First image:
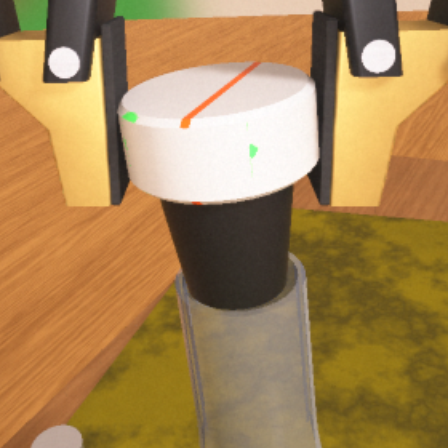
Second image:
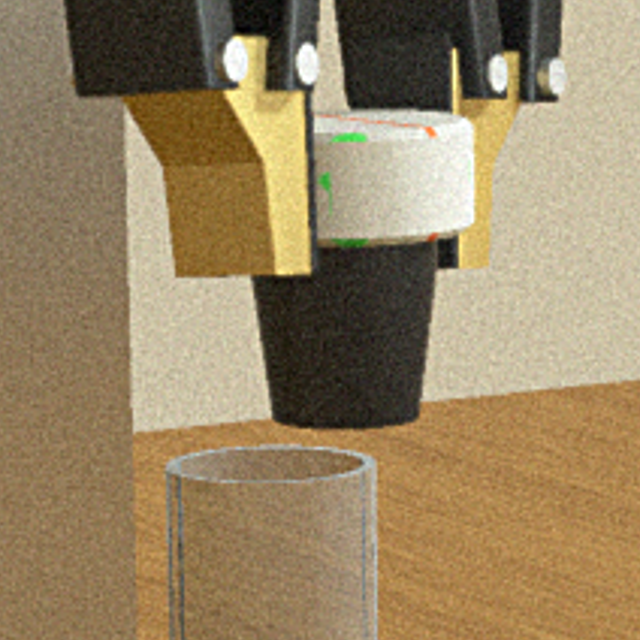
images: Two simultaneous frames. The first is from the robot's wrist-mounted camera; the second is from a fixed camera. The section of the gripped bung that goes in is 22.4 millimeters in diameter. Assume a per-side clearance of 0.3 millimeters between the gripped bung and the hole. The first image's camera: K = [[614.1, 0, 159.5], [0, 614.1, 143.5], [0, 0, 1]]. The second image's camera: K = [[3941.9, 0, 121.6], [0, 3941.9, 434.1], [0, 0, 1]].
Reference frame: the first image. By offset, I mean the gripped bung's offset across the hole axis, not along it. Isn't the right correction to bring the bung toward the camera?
No
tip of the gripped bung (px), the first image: (236, 279)
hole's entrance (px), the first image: (239, 275)
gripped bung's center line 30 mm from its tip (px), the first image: (217, 121)
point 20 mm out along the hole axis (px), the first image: (228, 185)
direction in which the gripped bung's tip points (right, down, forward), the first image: [0.15, 0.92, 0.35]
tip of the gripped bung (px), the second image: (345, 417)
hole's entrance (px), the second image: (270, 464)
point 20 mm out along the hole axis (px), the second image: (267, 302)
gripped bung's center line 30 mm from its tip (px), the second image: (342, 170)
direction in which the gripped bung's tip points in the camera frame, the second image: [0.03, 0.98, 0.17]
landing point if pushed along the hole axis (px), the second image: (346, 471)
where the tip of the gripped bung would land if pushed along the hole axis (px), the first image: (240, 310)

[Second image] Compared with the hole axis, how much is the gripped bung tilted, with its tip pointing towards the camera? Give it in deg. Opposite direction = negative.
0
